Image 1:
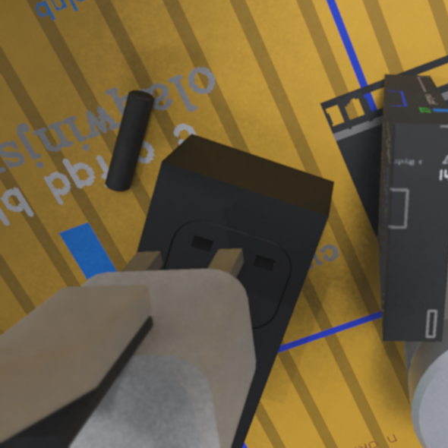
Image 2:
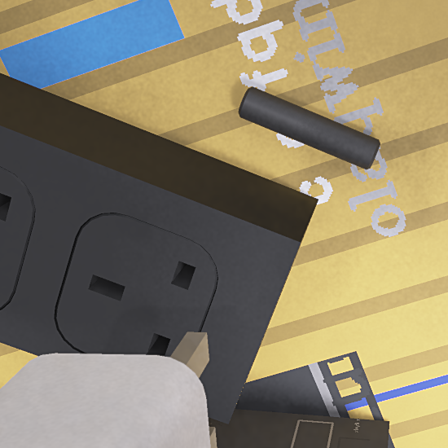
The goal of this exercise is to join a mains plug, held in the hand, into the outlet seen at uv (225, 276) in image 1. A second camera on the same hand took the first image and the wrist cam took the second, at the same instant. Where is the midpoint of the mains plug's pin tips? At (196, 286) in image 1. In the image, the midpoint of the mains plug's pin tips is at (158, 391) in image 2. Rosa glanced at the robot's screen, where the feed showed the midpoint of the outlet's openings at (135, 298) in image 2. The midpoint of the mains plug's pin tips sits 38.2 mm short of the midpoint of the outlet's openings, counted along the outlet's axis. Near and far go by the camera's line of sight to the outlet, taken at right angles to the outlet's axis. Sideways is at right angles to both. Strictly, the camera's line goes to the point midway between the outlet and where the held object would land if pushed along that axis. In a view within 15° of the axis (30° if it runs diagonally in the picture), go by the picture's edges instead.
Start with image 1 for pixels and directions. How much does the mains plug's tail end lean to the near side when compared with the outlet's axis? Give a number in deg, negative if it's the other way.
-2
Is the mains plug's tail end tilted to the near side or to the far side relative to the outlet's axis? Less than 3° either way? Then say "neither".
neither
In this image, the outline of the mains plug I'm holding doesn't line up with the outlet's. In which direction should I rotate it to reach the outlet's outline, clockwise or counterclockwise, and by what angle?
Clockwise, 23°.
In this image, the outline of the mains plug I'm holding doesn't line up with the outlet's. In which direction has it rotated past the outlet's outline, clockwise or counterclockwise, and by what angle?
Counterclockwise, 23°.
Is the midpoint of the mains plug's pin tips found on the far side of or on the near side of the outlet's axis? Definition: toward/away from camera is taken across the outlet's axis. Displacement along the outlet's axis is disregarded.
Near side
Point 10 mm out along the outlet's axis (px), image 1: (218, 291)
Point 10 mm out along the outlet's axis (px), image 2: (120, 316)
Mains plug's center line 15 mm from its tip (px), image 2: (130, 433)
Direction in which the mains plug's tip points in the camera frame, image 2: [0.04, -0.30, 0.95]
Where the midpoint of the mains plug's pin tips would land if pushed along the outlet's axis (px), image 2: (207, 309)
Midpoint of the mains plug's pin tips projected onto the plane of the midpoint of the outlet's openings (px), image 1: (227, 228)
